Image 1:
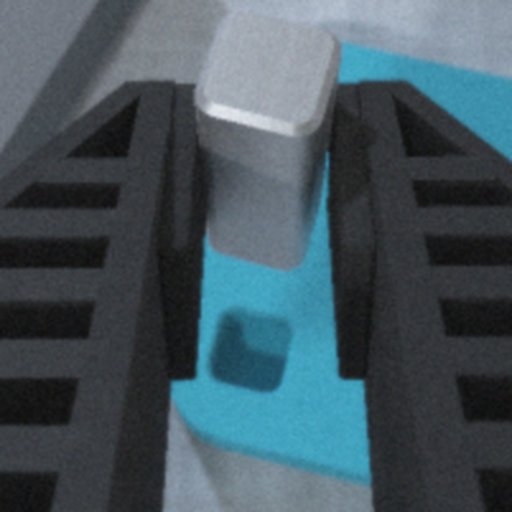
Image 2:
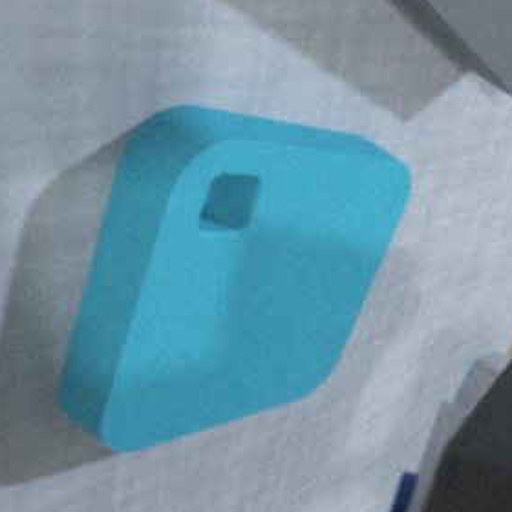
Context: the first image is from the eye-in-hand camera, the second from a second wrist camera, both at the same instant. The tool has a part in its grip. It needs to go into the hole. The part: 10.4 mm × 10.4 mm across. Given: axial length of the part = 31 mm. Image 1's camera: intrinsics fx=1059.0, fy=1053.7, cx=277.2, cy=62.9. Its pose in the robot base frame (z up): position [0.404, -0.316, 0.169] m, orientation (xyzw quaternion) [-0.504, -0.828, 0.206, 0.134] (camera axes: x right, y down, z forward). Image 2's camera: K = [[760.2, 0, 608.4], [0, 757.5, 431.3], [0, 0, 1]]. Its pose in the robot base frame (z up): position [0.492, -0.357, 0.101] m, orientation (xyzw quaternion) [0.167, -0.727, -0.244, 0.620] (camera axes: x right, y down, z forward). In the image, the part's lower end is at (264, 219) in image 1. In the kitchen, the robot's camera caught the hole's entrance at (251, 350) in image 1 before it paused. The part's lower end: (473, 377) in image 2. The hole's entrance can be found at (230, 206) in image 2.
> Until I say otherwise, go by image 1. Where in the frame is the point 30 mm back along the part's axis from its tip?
(269, 73)
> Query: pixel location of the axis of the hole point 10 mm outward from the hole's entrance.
(250, 333)
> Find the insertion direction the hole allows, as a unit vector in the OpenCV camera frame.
[-0.01, 0.48, 0.88]
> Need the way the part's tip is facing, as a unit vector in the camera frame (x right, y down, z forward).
[-0.02, 0.52, 0.85]
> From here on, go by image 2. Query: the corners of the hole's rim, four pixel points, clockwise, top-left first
(215, 175), (263, 179), (244, 233), (196, 234)
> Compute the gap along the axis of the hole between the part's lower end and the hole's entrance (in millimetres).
52.2 mm
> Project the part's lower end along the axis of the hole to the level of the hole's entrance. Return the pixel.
(235, 213)
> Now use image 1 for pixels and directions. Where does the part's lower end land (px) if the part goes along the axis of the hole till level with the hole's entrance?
(263, 341)
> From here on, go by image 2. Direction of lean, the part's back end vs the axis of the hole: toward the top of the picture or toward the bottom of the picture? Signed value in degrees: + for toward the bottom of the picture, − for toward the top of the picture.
-1
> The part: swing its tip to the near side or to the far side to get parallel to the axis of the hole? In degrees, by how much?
Far side, 3 deg
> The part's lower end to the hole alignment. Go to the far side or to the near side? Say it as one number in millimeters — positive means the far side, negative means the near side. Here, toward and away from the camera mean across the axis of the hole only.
-2.2
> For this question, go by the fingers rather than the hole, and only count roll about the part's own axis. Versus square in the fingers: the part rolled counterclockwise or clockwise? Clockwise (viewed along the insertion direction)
Clockwise
